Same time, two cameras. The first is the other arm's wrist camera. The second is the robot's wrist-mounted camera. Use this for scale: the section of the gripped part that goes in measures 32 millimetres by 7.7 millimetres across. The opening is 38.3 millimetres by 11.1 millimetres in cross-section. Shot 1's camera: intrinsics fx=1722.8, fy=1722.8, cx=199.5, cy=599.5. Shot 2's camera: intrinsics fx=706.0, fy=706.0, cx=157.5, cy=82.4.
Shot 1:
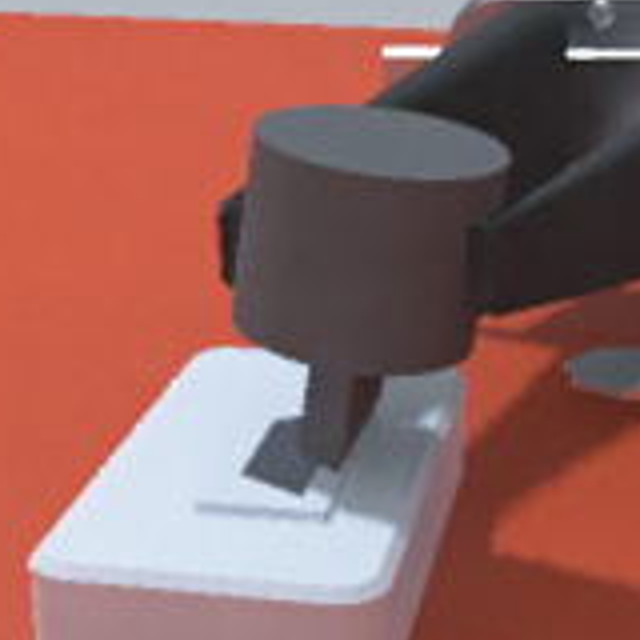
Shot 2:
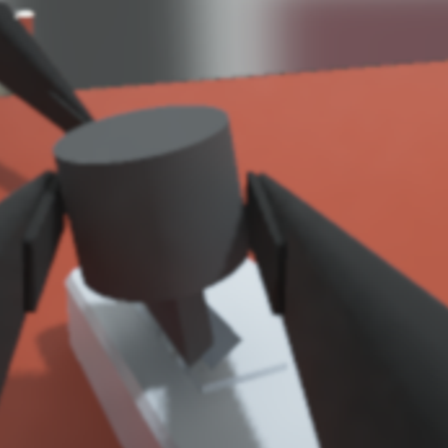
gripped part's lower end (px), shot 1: [336, 431]
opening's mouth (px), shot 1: [292, 448]
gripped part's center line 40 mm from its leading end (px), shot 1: [374, 180]
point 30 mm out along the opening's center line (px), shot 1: [292, 259]
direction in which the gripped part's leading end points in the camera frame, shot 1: [-0.10, 0.86, 0.50]
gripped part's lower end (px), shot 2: [179, 327]
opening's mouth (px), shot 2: [197, 320]
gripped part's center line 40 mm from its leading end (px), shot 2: [145, 157]
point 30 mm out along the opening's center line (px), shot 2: [192, 195]
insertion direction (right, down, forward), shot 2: [0.05, 0.98, 0.18]
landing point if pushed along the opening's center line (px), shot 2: [179, 334]
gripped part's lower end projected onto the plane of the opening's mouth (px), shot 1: [336, 442]
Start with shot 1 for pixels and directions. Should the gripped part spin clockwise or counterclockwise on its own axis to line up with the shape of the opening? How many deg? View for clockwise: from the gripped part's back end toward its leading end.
counterclockwise, 2°
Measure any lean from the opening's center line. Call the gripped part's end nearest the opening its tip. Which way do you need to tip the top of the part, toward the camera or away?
away
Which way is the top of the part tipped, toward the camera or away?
toward
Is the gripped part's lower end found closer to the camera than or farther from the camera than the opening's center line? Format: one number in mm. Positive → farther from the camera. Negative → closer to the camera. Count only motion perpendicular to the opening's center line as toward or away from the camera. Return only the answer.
2.8
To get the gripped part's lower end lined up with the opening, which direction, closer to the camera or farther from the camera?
closer
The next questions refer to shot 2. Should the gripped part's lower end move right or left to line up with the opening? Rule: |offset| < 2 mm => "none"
right
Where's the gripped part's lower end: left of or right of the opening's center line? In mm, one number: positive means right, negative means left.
-4.2
